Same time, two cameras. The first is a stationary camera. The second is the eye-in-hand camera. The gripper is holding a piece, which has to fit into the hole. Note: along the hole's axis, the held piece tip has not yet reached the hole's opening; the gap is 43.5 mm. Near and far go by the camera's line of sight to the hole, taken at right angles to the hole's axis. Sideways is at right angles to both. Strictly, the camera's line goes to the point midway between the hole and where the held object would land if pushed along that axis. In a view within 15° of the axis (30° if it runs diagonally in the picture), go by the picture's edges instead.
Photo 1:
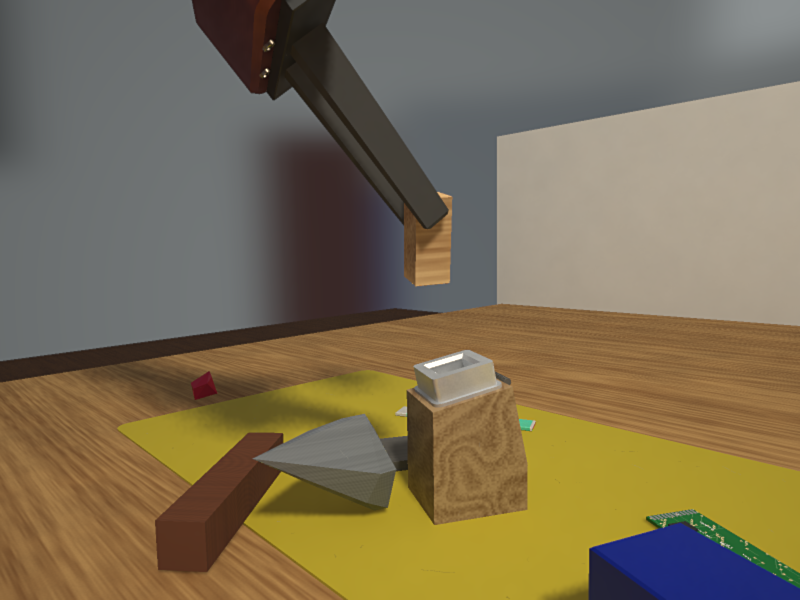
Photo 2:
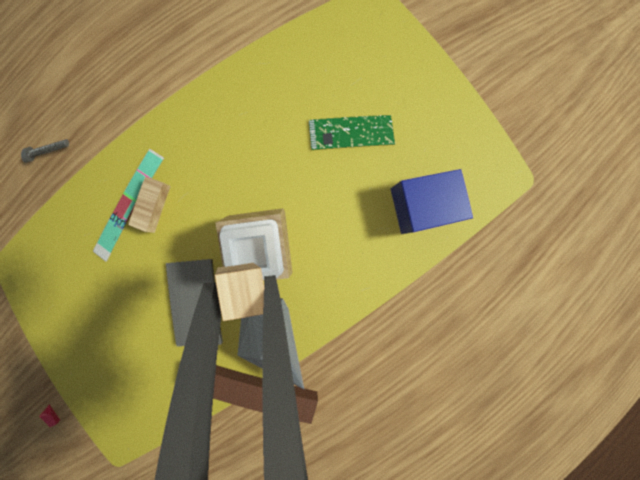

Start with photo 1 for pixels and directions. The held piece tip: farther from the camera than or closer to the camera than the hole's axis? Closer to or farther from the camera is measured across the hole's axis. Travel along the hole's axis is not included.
Closer
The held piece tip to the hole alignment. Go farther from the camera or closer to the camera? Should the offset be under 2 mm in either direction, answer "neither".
neither
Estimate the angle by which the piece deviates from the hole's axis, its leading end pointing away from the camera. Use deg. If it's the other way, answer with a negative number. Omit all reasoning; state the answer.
9.3
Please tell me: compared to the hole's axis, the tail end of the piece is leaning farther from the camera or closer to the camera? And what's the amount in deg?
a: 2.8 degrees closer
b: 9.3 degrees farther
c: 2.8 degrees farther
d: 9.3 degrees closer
d
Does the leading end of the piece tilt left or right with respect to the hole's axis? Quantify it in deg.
Left, 12.4 degrees
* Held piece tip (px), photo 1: x=426, y=279
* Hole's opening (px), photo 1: x=451, y=363
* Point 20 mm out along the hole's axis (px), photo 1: x=443, y=324
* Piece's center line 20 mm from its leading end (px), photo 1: x=427, y=238
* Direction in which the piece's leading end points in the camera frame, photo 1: [0.00, 0.95, 0.31]
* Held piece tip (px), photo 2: x=238, y=282
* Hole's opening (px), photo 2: x=249, y=255
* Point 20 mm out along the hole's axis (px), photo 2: x=244, y=263
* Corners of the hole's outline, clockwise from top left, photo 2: x=231, y=241, x=262, y=237, x=267, y=268, x=236, y=271
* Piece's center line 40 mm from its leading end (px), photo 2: x=241, y=294
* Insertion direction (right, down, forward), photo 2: [-0.06, -0.18, 0.98]
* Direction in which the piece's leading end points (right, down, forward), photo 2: [-0.25, 0.01, 0.97]
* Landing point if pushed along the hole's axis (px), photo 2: x=250, y=261
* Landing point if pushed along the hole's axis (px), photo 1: x=444, y=365
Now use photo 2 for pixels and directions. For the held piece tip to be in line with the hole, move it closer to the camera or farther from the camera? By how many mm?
Closer, 3.0 mm
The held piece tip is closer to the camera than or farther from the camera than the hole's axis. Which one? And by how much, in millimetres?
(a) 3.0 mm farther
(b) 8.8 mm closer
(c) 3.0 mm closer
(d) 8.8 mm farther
a
